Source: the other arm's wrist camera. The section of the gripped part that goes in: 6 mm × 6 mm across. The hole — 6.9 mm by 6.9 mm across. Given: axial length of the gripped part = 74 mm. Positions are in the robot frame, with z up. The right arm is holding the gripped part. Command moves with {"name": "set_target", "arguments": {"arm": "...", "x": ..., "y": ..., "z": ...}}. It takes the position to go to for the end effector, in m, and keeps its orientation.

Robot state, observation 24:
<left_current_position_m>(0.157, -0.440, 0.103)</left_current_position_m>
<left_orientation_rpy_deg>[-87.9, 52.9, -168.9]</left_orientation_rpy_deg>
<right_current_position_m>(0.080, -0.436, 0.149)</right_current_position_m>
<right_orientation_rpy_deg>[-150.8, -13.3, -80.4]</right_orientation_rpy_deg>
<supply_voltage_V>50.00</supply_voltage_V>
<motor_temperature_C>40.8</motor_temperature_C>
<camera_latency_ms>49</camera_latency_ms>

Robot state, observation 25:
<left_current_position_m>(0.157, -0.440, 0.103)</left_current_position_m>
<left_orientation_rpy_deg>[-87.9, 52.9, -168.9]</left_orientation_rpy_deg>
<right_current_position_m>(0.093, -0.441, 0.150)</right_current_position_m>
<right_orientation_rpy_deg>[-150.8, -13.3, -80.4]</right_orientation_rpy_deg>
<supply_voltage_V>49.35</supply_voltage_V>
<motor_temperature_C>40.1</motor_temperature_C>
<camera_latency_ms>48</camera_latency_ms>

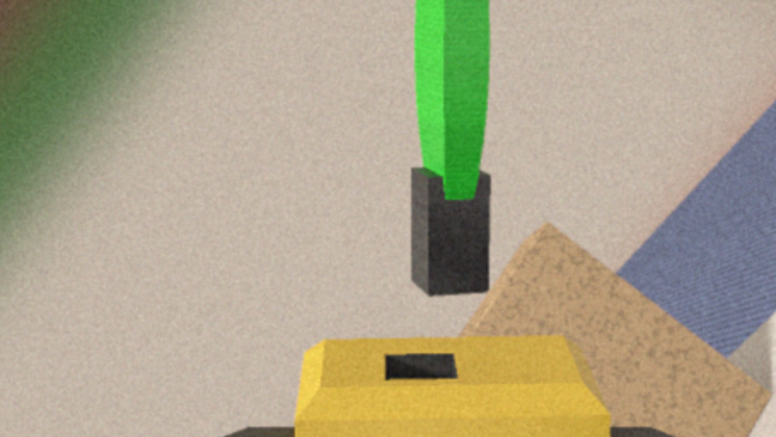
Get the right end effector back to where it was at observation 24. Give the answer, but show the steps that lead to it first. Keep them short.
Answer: Now at (0.093, -0.441, 0.150)
Move by (-0.013, 0.005, -0.001)
x: 0.093 - 0.013 = 0.080
y: -0.441 + 0.005 = -0.436
z: 0.150 - 0.001 = 0.149
Final answer: {"name": "set_target", "arguments": {"arm": "right", "x": 0.080, "y": -0.436, "z": 0.149}}
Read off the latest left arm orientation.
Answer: [-87.9, 52.9, -168.9]
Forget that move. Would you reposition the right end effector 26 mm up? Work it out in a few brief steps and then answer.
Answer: Now at (0.093, -0.441, 0.150)
Move by (0.000, 0.000, 0.026)
x: 0.093 + 0.000 = 0.093
y: -0.441 + 0.000 = -0.441
z: 0.150 + 0.026 = 0.176
Final answer: {"name": "set_target", "arguments": {"arm": "right", "x": 0.093, "y": -0.441, "z": 0.176}}
